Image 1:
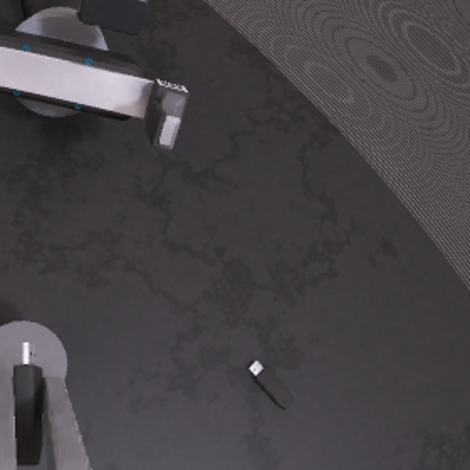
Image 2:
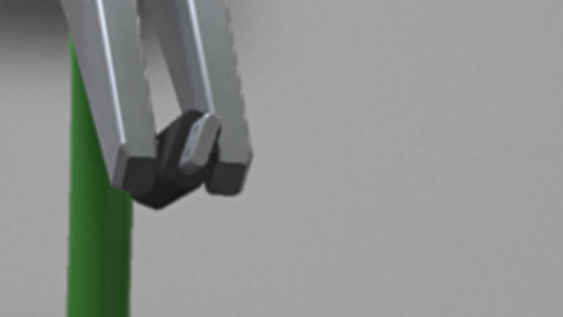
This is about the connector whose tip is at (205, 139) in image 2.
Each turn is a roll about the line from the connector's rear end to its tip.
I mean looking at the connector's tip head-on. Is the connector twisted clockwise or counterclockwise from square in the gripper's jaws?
Clockwise
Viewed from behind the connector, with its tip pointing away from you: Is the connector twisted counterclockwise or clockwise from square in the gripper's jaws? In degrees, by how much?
18.6° counterclockwise
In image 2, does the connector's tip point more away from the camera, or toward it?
Toward
